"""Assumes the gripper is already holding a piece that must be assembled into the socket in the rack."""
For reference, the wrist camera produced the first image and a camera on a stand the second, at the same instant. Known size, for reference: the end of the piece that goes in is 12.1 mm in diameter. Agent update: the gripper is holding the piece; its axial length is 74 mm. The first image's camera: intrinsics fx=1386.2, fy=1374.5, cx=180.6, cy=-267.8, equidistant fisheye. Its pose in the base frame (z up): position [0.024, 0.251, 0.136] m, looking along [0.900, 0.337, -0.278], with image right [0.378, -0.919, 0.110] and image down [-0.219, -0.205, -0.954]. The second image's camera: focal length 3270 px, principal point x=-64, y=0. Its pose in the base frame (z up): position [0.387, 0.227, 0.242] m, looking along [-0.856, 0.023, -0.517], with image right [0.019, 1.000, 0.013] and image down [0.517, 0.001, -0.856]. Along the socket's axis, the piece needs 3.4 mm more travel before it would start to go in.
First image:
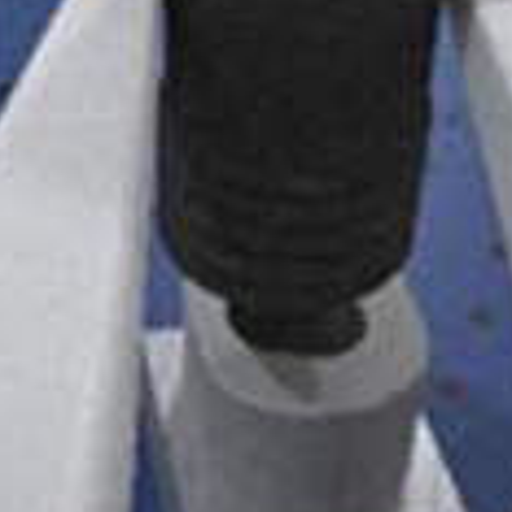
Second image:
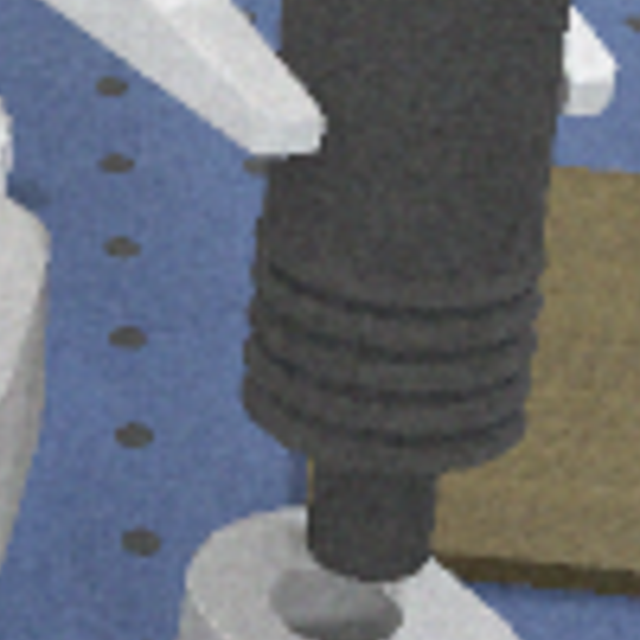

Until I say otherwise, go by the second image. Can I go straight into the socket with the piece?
No. Swing the piece's back end 4° to the right and 6° nearer to the camera, pivoting on its tip. Shift the piece 2.0 mm to the left and 4.9 mm nearer to the camera. Then guide it straight in.
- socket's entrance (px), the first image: x=314, y=321
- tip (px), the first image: x=278, y=315
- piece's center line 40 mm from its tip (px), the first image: x=300, y=43
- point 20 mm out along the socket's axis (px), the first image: x=326, y=186
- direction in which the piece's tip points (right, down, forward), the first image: [-0.01, 0.91, 0.42]
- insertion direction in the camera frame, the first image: [-0.01, 0.96, 0.30]
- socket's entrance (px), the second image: x=336, y=605
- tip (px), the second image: x=367, y=551
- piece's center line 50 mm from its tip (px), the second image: x=418, y=71
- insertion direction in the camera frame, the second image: [-0.10, 0.88, 0.47]
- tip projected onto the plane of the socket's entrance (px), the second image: x=362, y=579
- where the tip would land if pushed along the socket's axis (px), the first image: x=277, y=337
